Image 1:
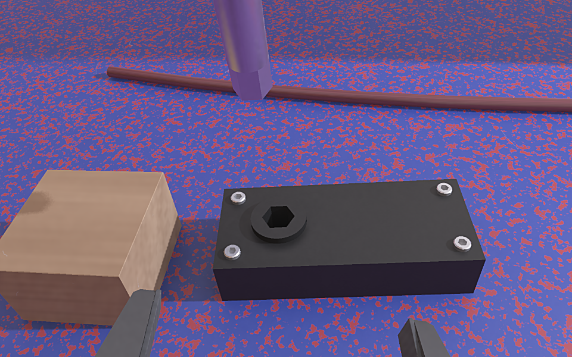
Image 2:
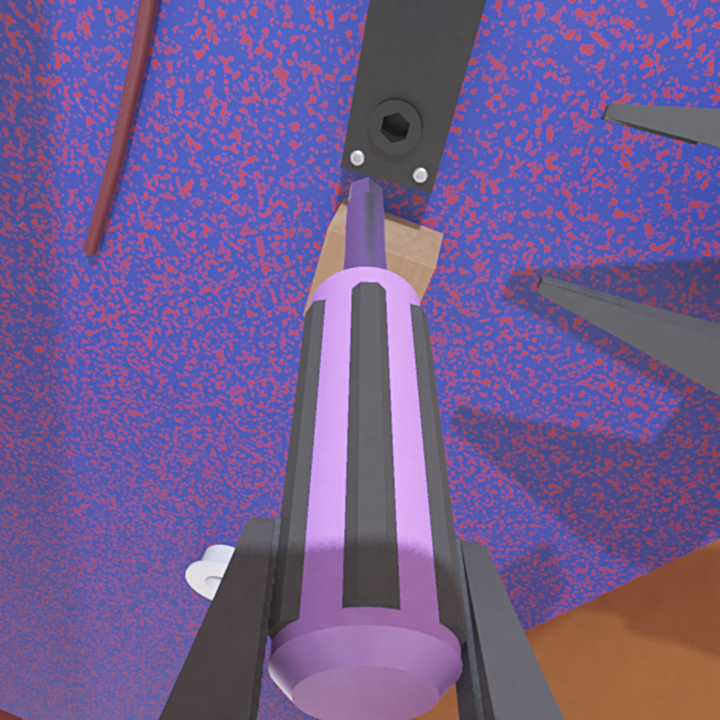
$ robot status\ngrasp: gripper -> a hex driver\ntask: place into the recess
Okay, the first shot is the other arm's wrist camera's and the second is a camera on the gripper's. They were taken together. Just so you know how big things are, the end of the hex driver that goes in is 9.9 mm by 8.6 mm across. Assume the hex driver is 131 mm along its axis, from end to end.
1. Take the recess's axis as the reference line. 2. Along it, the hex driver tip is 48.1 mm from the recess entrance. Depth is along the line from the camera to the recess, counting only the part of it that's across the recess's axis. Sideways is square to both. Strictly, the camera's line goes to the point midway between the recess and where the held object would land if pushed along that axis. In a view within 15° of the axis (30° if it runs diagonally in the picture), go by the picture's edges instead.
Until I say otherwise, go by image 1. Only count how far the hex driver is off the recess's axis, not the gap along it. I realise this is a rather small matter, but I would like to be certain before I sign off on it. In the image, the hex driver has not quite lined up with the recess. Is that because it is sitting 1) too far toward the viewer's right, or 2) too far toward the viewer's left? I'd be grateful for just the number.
2
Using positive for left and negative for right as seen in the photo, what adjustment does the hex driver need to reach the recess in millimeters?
-2 mm
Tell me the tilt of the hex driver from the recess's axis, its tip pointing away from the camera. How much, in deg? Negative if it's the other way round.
12
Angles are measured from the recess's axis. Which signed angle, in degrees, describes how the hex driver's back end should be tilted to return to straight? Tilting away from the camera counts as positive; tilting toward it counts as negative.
+12°
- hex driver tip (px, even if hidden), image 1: (253, 89)
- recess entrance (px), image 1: (278, 216)
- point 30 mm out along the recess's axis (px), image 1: (269, 144)
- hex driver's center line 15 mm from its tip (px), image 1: (244, 40)
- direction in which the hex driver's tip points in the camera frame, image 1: [0.07, 0.57, 0.82]
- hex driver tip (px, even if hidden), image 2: (365, 192)
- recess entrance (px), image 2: (395, 128)
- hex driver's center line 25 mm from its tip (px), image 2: (365, 238)
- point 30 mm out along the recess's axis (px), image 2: (378, 160)
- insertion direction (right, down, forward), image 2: [0.20, -0.61, 0.77]
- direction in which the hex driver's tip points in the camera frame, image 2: [0.00, -0.65, 0.76]
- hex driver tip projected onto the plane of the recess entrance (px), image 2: (393, 135)
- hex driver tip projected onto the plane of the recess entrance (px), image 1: (270, 217)
